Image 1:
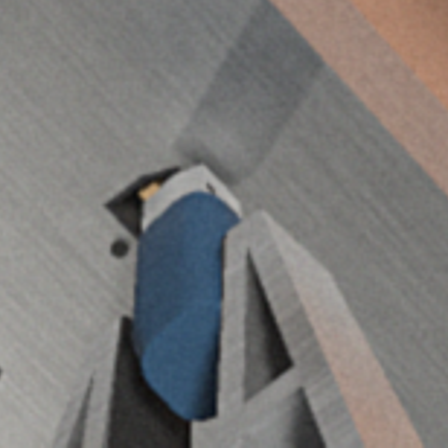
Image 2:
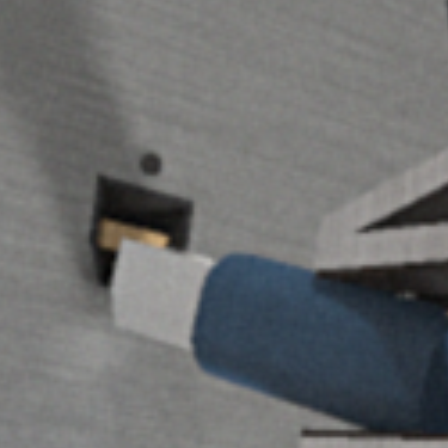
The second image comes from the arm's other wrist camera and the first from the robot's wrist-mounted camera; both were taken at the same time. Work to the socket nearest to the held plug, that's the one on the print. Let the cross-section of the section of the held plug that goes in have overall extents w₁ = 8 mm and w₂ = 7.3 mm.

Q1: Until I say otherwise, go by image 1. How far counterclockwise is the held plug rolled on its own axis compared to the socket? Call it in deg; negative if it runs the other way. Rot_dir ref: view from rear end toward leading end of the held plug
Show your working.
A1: Across its leading end, its midline runs from (170, 229) to (221, 182)
Matched to the socket, that would run from (169, 228) to (222, 183)
So it's rolled about 2° counterclockwise
Answer: 2

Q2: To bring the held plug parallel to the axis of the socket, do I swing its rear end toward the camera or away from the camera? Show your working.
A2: If it were straight, the held plug would be seen about 32° from end-on
It's seen about 19° from end-on
Its rear end leans 32 - 19 = 13° toward the camera, so its leading end points away from the camera
Answer: Away

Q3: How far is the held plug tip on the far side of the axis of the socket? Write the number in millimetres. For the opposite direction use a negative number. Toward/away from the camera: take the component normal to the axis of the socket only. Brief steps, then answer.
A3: Image 1: leading end at (195, 205), socket at (166, 213)
Image 2: leading end at (148, 287), socket at (140, 241)
Let g be the gap along the axis, d the offset away from image 1's camera, and s the offset to the right in image 1
s ≈ 2.9 mm
In image 1 it looks -1.3 mm out along the axis: 0.53 g + 0.85 d - 0.01 s = -1.3
In image 2 it looks 0.3 mm out along the axis: 0.57 g - 0.36 d - 0.74 s = 0.3
Solving: g = 2.4 mm, d = -3.0 mm
Answer: -3.0

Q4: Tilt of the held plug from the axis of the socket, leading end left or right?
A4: Left

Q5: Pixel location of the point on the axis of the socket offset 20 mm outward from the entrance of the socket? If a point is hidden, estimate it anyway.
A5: (147, 328)

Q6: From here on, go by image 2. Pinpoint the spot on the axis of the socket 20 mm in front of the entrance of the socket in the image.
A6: (286, 232)

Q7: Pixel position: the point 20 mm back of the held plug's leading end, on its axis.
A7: (306, 337)

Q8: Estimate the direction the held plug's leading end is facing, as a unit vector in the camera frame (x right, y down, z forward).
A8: [-0.77, -0.27, 0.58]

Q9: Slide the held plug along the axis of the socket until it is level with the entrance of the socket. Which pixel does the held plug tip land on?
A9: (131, 287)

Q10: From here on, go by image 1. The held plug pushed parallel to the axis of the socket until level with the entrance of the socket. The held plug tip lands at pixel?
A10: (197, 193)

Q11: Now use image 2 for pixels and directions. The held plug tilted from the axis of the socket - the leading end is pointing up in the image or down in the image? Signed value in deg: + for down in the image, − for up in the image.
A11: -13

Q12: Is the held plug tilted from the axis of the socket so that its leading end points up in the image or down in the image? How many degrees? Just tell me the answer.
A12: 13 degrees up
